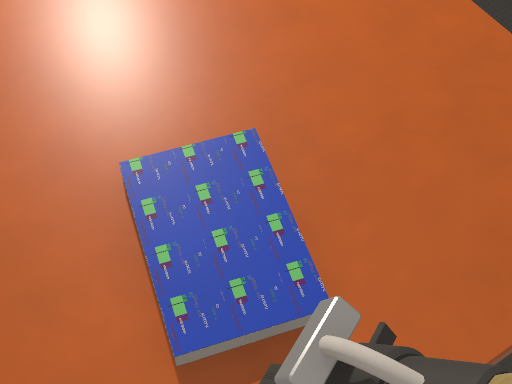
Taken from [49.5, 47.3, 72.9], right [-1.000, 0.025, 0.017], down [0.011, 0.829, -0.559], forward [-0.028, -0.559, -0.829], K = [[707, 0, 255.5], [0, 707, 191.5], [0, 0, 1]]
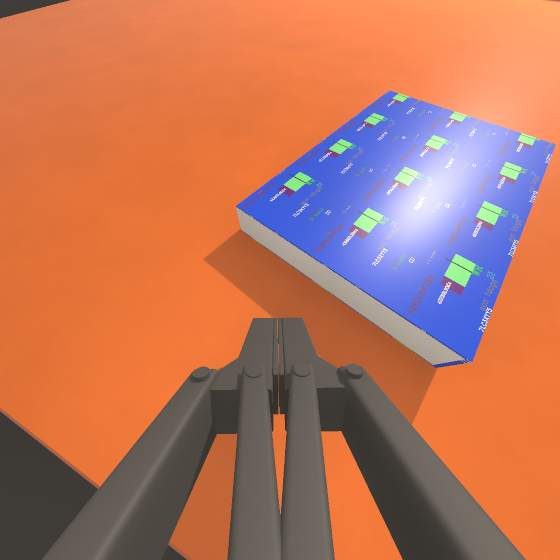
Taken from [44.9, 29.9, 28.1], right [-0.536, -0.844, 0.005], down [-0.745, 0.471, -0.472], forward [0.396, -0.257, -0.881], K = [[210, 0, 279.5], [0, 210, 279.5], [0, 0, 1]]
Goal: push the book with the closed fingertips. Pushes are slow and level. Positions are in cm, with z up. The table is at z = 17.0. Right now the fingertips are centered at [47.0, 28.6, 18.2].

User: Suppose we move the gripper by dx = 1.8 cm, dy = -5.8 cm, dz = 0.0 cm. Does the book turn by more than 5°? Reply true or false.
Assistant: false

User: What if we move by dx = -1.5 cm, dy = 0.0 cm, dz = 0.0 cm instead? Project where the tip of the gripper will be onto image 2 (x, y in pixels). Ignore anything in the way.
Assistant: [296, 362]

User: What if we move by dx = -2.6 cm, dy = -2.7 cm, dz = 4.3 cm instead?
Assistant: [407, 323]

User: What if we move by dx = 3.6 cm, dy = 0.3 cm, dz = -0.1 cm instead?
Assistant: [237, 280]
